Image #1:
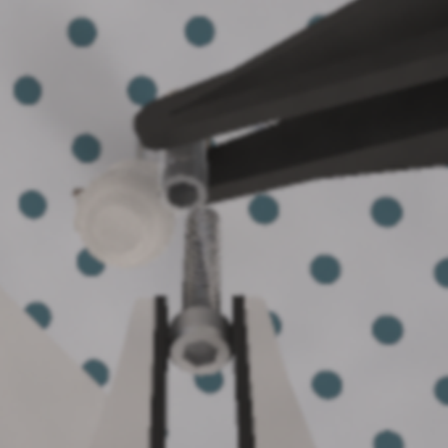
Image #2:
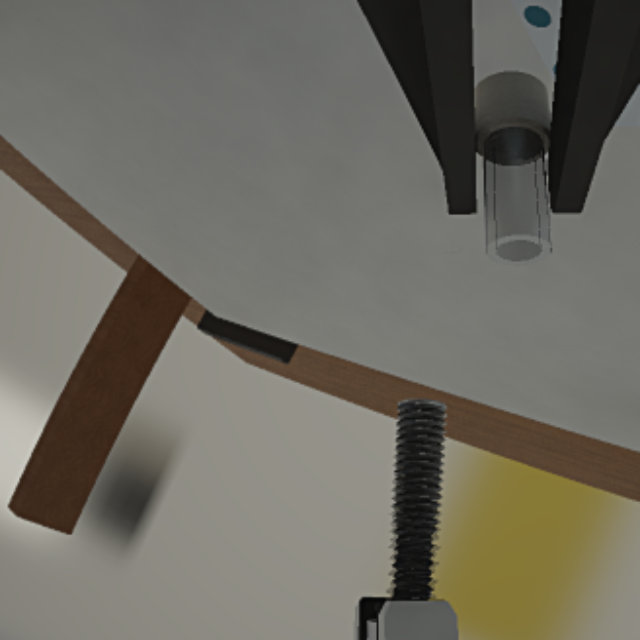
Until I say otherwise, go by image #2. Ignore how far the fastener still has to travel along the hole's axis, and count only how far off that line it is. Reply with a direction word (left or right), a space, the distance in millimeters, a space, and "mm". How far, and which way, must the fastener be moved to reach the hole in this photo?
right 13 mm
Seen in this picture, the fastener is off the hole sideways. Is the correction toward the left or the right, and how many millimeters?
Toward the right, 13 mm
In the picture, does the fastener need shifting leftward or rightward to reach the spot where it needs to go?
It needs shifting rightward.
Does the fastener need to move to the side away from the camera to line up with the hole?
Yes
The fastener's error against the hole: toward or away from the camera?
Toward
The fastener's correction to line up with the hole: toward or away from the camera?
Away
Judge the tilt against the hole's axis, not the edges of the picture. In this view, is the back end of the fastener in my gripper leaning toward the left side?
Yes
